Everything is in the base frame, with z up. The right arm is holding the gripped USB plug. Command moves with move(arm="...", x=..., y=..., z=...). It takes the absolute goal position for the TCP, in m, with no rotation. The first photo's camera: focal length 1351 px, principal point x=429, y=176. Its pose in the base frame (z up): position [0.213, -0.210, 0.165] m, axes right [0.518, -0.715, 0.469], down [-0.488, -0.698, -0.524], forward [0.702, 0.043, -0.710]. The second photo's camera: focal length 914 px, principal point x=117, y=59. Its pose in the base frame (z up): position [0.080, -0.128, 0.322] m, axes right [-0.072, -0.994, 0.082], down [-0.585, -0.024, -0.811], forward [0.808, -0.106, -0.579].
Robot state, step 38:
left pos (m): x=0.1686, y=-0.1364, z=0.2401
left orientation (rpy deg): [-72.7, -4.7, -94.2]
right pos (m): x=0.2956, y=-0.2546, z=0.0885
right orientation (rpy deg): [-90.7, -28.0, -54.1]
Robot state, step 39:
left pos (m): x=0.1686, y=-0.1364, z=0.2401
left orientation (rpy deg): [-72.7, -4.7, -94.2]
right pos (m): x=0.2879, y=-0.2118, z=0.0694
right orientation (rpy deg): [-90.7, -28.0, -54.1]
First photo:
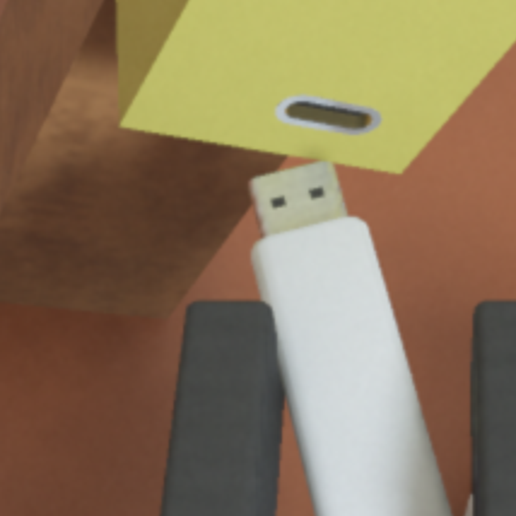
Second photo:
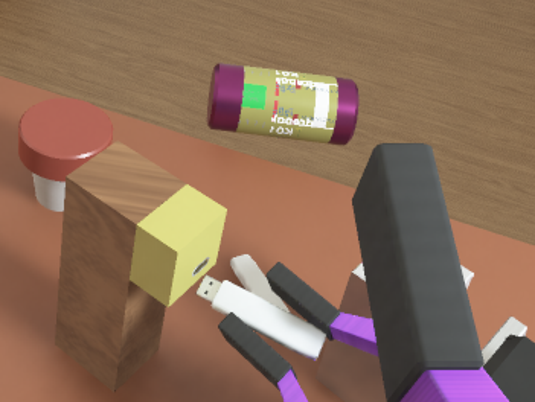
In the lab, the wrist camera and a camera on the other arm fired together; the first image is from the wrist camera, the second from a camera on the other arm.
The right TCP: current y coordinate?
-0.2118 m

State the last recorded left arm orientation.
[-72.7, -4.7, -94.2]

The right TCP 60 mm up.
move(arm="right", x=0.2879, y=-0.2118, z=0.1294)
